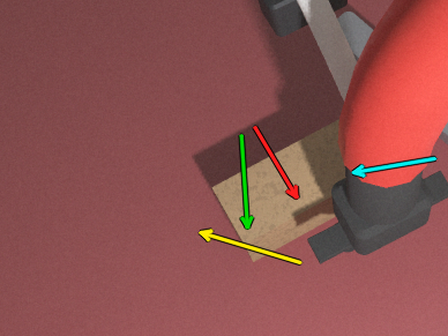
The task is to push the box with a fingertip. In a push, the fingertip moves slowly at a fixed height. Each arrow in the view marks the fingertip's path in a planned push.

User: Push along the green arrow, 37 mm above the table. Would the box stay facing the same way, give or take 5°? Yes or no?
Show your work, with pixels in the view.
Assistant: The push goes from (241, 135) to (247, 227).
In the view, it goes mostly down.
The center of mass is at (295, 191). Projected to the push's height, it's at (293, 184).
The push's line passes left of the center of mass.
Pushing down, left of the center of mass, turns it counterclockwise.
Answer: No
